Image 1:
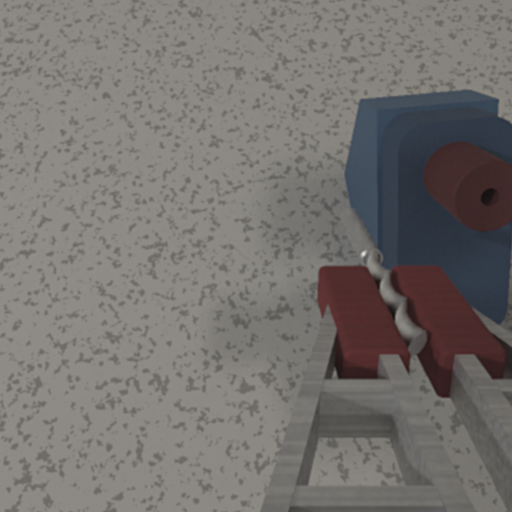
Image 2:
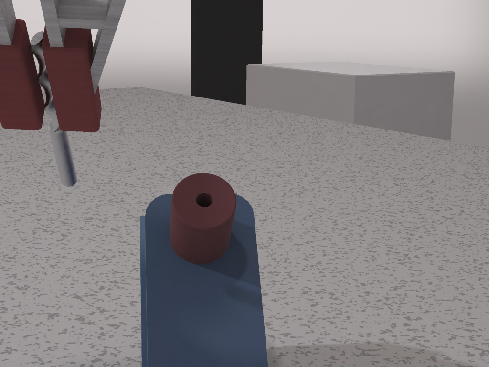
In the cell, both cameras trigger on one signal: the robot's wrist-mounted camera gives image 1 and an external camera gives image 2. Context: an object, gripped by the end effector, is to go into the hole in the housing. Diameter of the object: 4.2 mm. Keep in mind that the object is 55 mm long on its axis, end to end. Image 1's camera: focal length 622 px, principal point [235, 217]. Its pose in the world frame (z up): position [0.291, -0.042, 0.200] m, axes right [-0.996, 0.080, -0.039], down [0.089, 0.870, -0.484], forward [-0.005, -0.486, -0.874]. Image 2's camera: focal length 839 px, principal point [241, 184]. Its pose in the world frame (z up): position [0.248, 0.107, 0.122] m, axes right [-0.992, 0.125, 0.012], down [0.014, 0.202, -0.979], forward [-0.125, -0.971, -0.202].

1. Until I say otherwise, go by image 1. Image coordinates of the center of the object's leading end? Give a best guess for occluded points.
[349, 215]

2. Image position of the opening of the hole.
[490, 197]

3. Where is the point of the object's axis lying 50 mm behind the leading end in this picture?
[406, 325]

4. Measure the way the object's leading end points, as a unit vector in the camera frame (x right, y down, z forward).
[0.00, -0.32, 0.95]

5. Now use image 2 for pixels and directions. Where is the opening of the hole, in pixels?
[204, 200]

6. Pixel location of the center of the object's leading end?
[69, 180]

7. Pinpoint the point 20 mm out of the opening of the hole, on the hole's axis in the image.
[209, 160]

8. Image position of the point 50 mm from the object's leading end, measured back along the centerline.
[41, 55]

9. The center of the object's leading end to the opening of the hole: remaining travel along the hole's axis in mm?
9 mm

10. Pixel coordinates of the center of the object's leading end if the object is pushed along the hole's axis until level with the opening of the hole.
[71, 197]

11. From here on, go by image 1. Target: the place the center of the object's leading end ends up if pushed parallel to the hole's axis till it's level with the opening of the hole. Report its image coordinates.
[341, 204]

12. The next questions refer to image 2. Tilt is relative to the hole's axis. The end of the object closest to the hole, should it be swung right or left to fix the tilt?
It should be swung left.

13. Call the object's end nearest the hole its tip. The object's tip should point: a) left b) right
a

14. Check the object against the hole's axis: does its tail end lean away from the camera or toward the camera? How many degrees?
0°

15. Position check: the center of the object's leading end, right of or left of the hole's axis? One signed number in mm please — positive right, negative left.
-35

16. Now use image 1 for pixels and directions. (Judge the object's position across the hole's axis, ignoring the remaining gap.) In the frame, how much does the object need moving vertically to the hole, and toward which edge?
1 mm, toward the top edge

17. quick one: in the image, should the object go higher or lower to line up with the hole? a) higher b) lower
a
